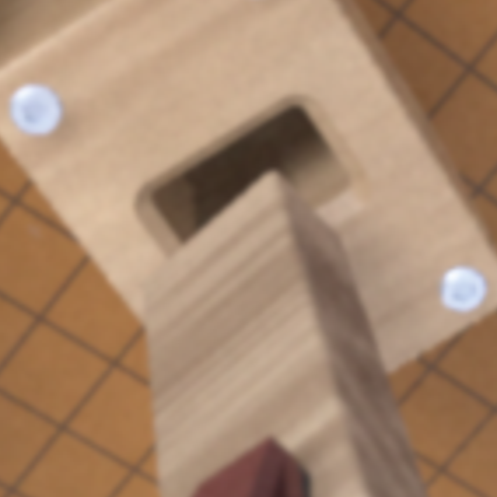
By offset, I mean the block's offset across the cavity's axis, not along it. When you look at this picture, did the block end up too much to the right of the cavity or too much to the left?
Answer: left

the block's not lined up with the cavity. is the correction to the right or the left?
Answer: to the right

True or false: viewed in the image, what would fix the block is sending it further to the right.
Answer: True

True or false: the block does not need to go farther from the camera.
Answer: True

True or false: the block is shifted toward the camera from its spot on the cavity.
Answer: False

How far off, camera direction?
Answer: 2.8 mm too far from the camera.

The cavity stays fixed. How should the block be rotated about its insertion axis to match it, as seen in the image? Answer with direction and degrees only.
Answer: clockwise 10 degrees

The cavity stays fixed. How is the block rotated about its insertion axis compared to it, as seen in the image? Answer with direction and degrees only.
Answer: counterclockwise 10 degrees
